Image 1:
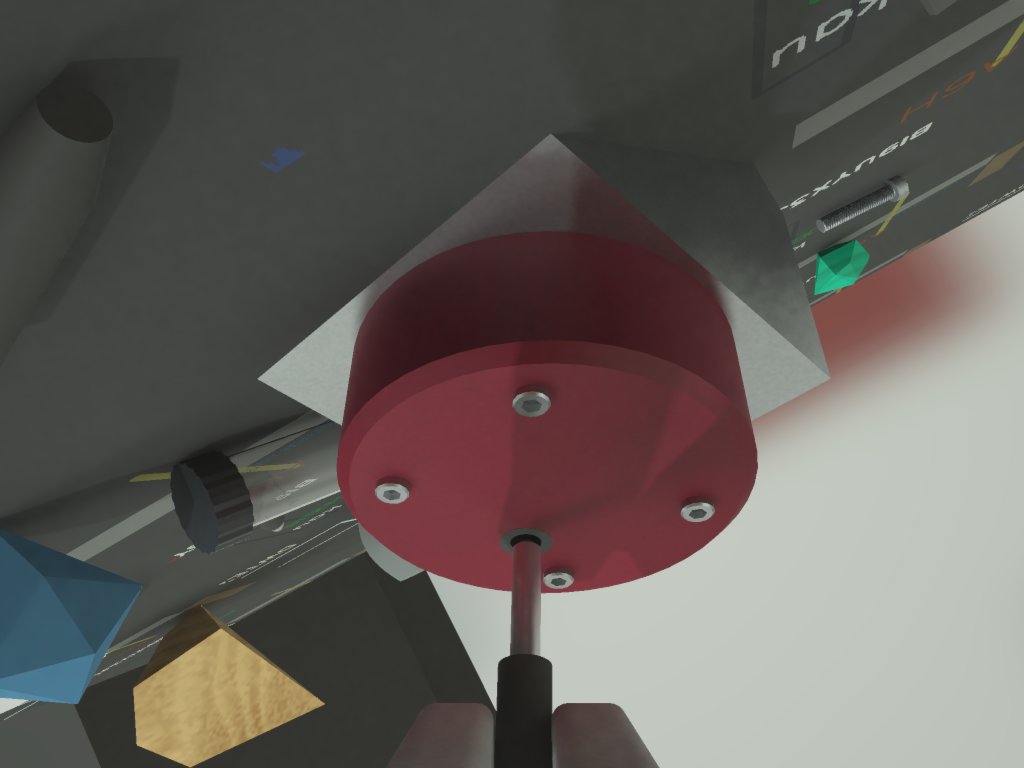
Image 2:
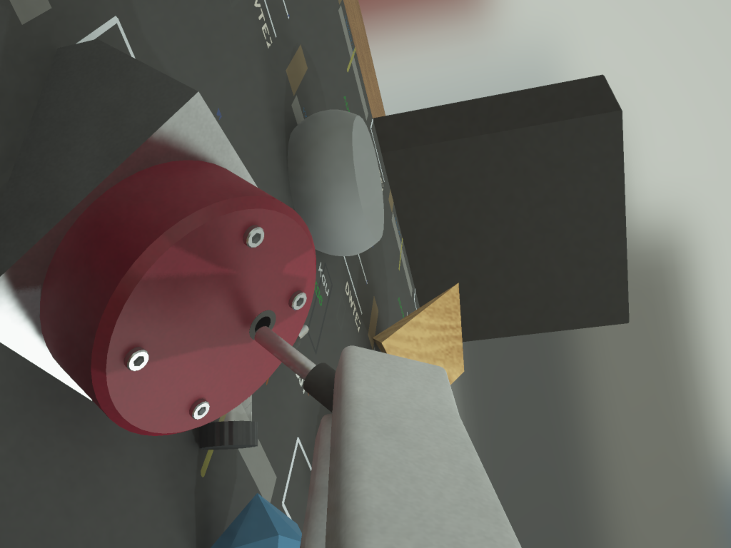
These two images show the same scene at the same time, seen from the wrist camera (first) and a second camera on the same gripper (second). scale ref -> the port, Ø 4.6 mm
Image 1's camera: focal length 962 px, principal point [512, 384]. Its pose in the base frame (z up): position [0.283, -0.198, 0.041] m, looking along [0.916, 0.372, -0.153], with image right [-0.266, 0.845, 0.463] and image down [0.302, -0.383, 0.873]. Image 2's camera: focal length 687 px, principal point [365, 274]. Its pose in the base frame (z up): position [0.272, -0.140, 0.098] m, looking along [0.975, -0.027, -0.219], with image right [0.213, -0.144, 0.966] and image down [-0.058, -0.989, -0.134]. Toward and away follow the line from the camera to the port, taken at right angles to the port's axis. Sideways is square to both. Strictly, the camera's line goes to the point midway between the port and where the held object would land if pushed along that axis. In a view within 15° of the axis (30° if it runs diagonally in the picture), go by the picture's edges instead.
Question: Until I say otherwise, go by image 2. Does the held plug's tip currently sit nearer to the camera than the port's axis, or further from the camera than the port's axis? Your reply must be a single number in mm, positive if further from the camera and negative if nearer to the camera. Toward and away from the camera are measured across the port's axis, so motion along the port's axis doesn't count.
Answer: -2.4
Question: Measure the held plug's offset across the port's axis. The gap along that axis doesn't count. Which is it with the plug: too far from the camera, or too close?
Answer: Too close to the camera, 2.4 mm.
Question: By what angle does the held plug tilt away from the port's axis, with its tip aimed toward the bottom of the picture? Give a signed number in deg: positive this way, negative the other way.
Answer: -1
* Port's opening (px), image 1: [525, 542]
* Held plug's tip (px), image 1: [526, 545]
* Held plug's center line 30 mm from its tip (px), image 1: [523, 759]
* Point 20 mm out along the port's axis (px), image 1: [526, 673]
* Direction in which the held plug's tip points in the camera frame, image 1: [0.02, -0.75, 0.66]
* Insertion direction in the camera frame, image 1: [0.00, -0.75, 0.66]
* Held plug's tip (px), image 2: [259, 332]
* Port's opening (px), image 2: [262, 325]
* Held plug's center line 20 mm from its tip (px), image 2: [322, 382]
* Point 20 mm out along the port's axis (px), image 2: [324, 371]
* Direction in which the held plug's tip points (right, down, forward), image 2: [-0.72, -0.47, 0.51]
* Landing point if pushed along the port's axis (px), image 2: [253, 327]
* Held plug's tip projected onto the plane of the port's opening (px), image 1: [526, 531]
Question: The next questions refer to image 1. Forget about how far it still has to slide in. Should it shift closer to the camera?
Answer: No
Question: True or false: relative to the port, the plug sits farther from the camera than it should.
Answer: False
